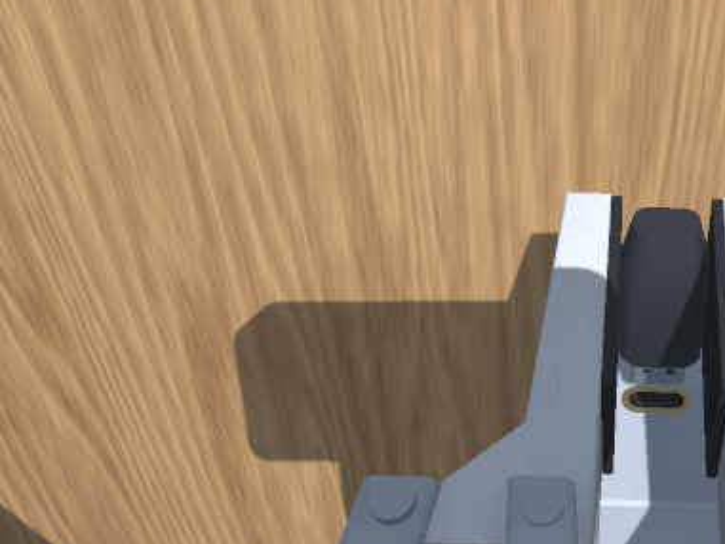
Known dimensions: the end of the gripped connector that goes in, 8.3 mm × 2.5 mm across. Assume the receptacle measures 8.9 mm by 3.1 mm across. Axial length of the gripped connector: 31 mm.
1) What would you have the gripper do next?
It's lined up and straight, so guide it straight in.
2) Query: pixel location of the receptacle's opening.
[656, 399]
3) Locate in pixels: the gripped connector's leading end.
[657, 379]
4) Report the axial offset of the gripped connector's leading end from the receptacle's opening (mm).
4.8 mm
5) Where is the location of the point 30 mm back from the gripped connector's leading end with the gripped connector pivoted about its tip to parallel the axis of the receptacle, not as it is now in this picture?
[666, 230]
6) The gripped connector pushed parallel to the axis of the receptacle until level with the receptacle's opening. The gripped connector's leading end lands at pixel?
[656, 400]
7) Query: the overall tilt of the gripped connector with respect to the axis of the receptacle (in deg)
0°
